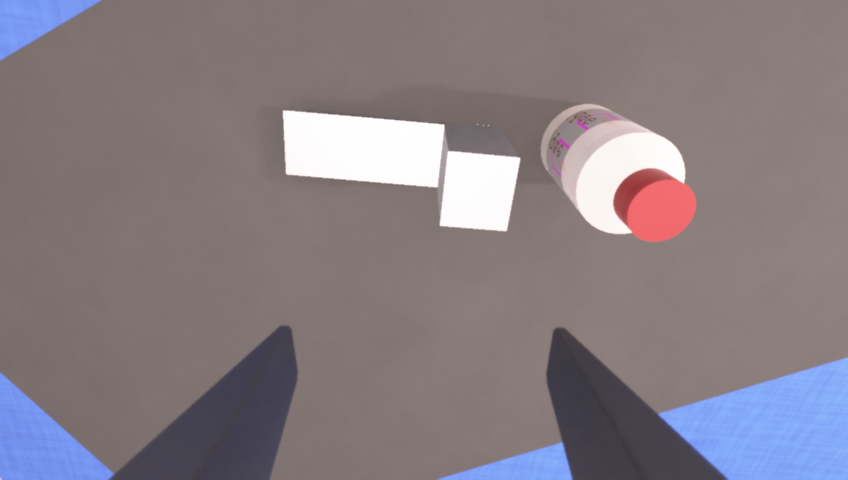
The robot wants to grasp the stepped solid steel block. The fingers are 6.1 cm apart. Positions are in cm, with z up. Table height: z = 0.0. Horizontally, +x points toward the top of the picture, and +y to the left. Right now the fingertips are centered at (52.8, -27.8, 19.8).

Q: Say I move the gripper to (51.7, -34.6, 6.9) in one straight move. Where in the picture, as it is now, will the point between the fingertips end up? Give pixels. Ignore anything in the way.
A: (558, 200)

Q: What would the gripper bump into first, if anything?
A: The bottle

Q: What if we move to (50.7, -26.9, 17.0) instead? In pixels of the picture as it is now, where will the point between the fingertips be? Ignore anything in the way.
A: (393, 344)

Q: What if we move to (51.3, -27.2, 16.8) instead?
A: (400, 324)
